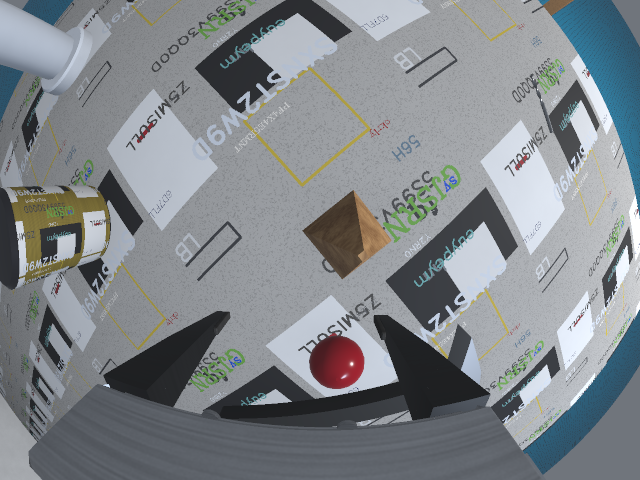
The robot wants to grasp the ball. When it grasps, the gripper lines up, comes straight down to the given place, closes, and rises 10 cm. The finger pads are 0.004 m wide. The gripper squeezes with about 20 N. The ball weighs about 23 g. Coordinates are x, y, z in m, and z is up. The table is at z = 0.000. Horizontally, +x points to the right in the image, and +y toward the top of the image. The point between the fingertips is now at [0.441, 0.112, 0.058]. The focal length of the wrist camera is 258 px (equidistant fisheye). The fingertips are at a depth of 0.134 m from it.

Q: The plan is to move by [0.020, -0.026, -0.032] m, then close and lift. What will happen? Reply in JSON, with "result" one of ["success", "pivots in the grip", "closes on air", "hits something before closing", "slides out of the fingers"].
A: {"result": "closes on air"}
